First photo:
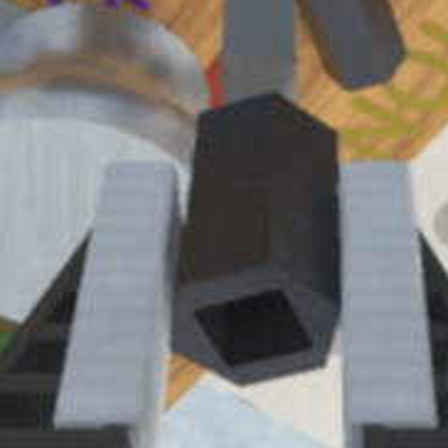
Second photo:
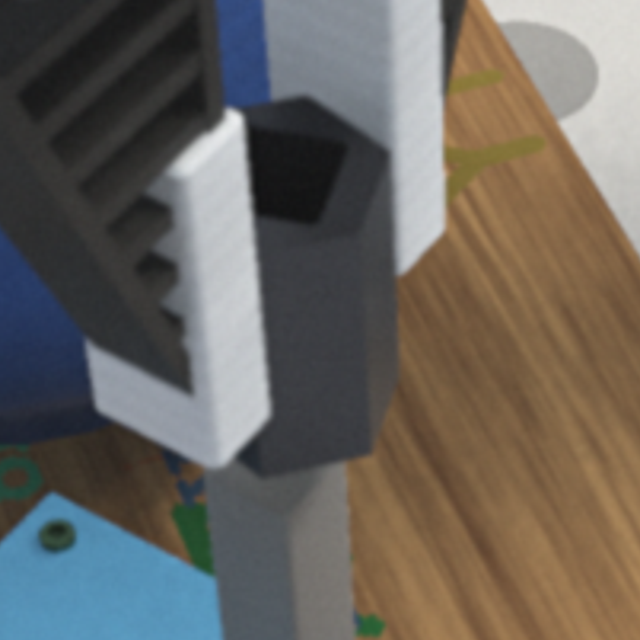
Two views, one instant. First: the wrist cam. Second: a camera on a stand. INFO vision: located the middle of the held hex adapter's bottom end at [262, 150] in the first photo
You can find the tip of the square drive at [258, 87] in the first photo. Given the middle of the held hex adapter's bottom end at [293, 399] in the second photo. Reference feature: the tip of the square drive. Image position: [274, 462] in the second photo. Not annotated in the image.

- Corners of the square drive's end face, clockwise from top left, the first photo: [219, 57], [296, 56], [296, 116], [222, 116]
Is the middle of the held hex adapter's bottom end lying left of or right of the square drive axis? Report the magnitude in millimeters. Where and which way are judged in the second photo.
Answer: Right, 2.1 mm
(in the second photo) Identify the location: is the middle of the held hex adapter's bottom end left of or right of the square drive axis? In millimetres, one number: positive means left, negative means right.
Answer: -2.1
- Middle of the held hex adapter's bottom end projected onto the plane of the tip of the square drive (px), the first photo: [263, 101]
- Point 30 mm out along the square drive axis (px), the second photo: [254, 224]
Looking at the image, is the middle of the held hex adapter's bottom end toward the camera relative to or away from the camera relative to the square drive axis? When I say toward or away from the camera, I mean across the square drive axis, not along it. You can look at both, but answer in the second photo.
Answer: Toward
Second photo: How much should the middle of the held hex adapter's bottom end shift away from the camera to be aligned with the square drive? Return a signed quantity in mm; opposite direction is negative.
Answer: 1.0
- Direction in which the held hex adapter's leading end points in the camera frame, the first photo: [0.00, -0.63, 0.78]
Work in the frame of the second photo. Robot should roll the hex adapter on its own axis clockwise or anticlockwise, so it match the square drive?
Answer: clockwise
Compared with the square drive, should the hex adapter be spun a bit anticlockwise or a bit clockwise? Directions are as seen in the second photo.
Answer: clockwise
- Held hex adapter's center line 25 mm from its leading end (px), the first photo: [254, 310]
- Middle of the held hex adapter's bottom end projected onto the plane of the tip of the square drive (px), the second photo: [299, 469]
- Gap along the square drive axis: 9.4 mm
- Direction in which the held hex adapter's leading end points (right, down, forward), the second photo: [-0.07, 0.63, 0.77]
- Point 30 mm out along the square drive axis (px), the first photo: [253, 263]
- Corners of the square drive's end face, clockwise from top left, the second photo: [262, 407], [348, 451], [286, 518], [199, 473]
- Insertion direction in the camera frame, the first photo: [-0.01, -0.63, 0.78]
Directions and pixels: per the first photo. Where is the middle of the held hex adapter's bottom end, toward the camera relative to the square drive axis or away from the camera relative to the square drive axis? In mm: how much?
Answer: Away, 2.3 mm
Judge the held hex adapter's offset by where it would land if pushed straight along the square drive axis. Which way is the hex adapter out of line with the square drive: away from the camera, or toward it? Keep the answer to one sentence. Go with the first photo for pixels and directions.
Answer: It is out of line away from the camera.
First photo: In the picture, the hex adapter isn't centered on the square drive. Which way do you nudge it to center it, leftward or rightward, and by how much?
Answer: Leftward, 0.7 mm
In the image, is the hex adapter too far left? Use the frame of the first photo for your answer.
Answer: No
